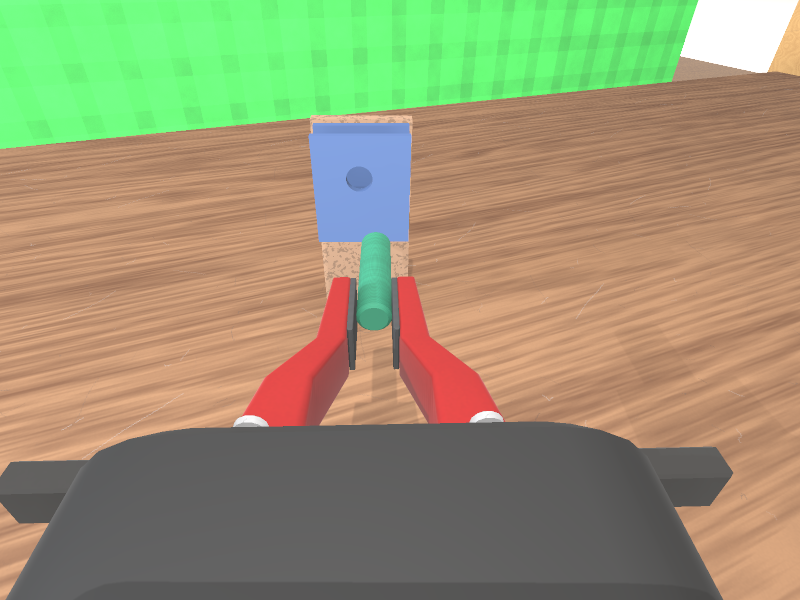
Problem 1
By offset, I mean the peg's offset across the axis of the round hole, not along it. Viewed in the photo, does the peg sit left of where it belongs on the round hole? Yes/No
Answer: No
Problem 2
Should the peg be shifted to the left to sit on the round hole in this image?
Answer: Yes
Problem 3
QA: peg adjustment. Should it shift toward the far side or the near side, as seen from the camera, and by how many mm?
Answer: Near side, 5 mm
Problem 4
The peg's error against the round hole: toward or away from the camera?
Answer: Away
